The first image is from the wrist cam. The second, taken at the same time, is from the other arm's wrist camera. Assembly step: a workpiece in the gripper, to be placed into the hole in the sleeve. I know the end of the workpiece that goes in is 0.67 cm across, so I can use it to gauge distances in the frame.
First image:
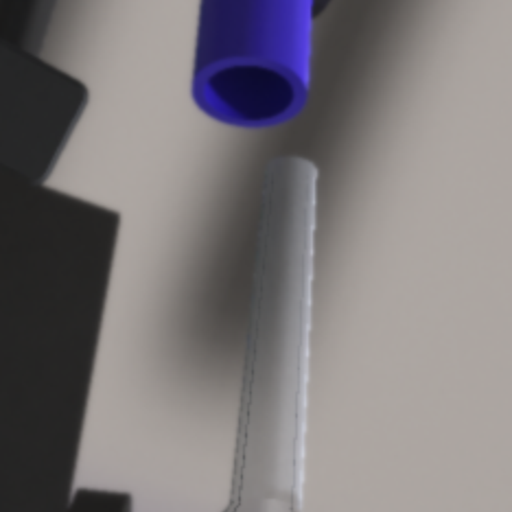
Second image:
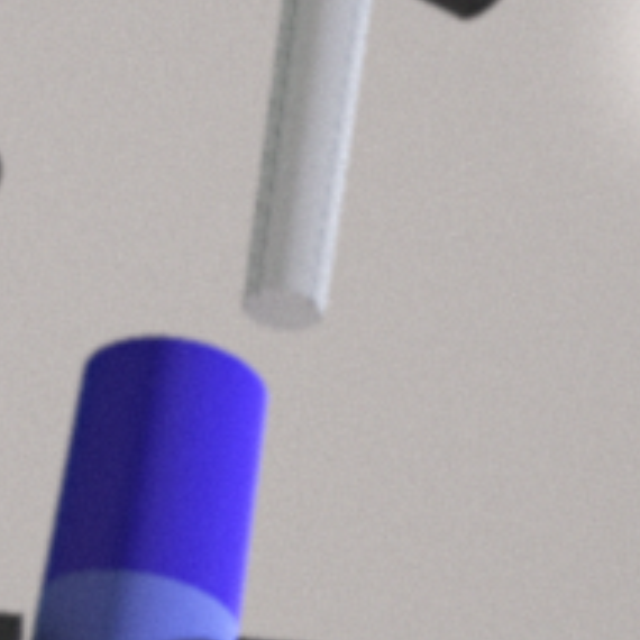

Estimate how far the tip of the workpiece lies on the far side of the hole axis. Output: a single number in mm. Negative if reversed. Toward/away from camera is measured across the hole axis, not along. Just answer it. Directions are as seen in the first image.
4
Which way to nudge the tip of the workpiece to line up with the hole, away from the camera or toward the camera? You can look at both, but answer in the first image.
toward
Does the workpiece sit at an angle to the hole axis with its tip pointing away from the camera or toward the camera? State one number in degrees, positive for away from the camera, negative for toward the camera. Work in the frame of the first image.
-3
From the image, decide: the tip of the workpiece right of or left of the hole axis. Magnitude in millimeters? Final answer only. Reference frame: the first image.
right, 5 mm
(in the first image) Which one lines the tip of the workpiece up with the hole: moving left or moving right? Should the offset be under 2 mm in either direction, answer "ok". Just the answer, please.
left
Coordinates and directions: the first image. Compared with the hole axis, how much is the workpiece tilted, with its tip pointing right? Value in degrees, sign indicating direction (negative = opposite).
1
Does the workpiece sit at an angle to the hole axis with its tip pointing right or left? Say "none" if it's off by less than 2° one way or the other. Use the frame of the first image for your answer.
none
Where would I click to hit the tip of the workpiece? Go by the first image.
(290, 169)
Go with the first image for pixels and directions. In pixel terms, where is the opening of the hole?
(248, 93)
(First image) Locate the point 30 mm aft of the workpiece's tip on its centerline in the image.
(270, 435)
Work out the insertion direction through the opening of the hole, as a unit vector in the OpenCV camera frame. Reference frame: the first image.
[0.09, -0.85, 0.51]
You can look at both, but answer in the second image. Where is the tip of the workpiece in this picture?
(282, 310)
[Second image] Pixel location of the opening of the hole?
(173, 388)
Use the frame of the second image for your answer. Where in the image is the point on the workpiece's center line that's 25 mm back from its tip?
(322, 25)
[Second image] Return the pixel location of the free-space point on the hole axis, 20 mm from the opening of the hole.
(211, 156)
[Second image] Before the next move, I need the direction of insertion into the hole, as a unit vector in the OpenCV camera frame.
[-0.17, 0.80, -0.58]
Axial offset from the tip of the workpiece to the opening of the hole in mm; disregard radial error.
6 mm
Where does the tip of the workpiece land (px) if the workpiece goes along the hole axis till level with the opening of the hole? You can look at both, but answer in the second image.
(272, 391)
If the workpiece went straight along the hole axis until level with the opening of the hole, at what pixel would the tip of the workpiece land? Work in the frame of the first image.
(293, 120)
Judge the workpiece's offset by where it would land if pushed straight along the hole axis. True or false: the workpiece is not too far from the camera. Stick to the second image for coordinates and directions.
True
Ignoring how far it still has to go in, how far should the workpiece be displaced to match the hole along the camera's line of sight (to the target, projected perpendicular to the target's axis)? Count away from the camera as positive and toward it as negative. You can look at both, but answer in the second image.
+1 mm
